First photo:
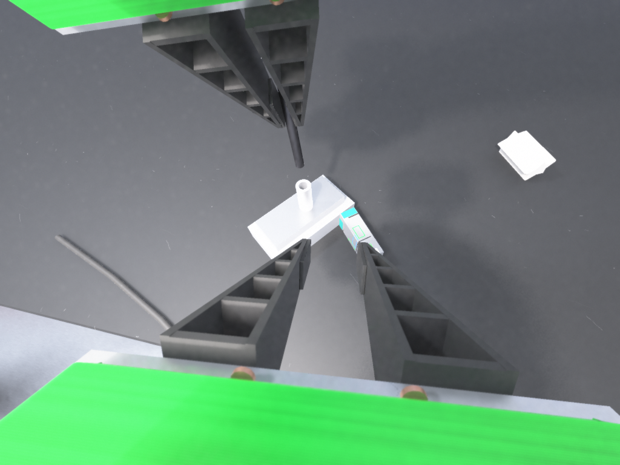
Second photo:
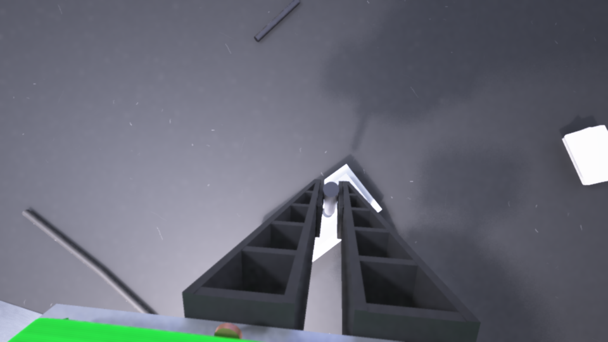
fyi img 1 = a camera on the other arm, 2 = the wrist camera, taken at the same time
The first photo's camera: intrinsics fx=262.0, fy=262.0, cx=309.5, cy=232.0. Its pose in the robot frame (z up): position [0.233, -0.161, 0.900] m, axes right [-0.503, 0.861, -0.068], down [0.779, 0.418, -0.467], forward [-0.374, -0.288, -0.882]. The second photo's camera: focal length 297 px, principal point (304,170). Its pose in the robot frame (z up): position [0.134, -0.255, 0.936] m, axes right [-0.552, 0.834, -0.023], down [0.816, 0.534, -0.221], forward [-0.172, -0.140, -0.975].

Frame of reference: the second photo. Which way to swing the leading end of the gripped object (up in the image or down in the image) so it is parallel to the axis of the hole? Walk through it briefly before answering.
Leading end at (329,210)
50 mm back along its center line: (330,196)
If it were straight, that would be at (336,201)
The difference has a component of 4.5 px up in the image
At about 1.95 px/mm, that's 4.5 / 1.95 = 2.3 mm
Its top leans asin(2.3 / 50) = 3° that way, so its leading end points down in the image
=> up
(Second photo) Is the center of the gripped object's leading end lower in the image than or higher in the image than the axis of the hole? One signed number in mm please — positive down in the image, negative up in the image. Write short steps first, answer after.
Leading end at (329,210), hole at (327,212)
Gap along the axis ≈ 28.6 mm
Pushed straight in, it lands at (327,213)
Its miss has a component of 1.4 px down in the image
Scale that way ≈ 1.31 px/mm
Offset = 1.4 / 1.31 = 1.1 mm
=> +1.1
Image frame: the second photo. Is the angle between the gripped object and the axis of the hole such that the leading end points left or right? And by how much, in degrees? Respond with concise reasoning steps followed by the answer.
Leading end at (329,210)
50 mm back along its center line: (330,196)
If it were straight, that would be at (336,201)
The difference has a component of 5.2 px left
At about 1.96 px/mm, that's 5.2 / 1.96 = 2.7 mm
Its top leans asin(2.7 / 50) = 3° that way, so its leading end points right
=> 3° right
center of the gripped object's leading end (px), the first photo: (300,165)
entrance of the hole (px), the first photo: (303,185)
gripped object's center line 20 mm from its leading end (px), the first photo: (295,146)
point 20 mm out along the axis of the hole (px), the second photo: (329,209)
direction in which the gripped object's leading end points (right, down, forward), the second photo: [0.08, 0.26, 0.96]
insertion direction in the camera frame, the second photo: [0.02, 0.22, 0.98]
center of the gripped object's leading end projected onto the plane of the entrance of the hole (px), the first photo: (303,186)
